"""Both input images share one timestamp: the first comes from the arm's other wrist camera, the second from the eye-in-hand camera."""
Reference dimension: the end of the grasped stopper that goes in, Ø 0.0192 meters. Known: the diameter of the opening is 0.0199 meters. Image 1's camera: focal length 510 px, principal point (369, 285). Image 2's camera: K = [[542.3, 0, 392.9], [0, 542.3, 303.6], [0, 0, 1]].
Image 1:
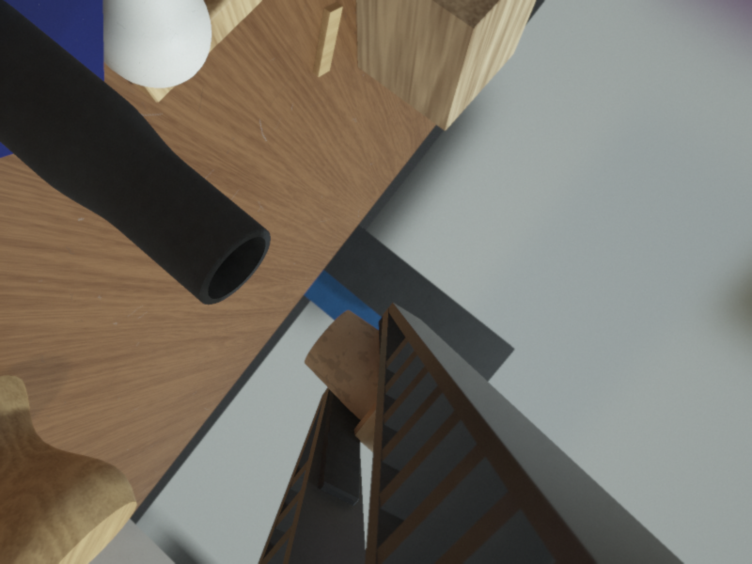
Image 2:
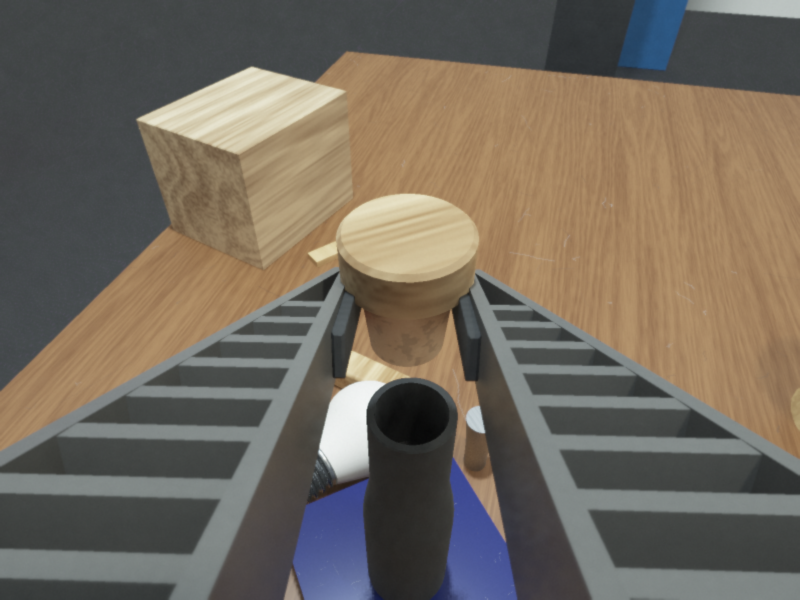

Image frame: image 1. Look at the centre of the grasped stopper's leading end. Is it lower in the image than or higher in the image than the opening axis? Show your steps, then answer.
Tip at (327, 336), opening at (237, 268)
Gap along the axis ≈ 28.8 mm
Pushed straight in, it lands at (240, 263)
Its miss has a component of 5.4 px up in the image
Scale that way ≈ 4.03 px/mm
Offset = 5.4 / 4.03 = 1.3 mm
=> higher

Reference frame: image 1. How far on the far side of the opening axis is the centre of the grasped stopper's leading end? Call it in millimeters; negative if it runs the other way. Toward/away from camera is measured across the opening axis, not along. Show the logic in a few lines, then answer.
Image 1: tip at (327, 336), opening at (237, 268)
Image 2: tip at (406, 338), opening at (411, 412)
Let g be the gap along the axis, d the offset away from image 1's camera, and s the offset downward in image 1
s ≈ -1.3 mm
In image 1 it looks 26.6 mm out along the axis: 0.94 g + 0.35 d = 26.6
In image 2 it looks 16.4 mm out along the axis: 0.58 g + 0.73 d - 0.35 s = 16.4
Solving: g = 28.6 mm, d = -0.9 mm
=> -0.9

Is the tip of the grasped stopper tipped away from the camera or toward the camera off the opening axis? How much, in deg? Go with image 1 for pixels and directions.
away, 1°
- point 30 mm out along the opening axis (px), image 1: (328, 344)
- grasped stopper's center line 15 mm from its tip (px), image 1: (375, 377)
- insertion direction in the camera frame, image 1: [-0.77, -0.62, 0.14]
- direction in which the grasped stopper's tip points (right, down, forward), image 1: [-0.77, -0.62, 0.16]
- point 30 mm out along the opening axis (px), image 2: (414, 333)
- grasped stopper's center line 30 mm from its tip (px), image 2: (407, 230)
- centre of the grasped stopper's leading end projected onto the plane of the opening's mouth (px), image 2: (405, 413)
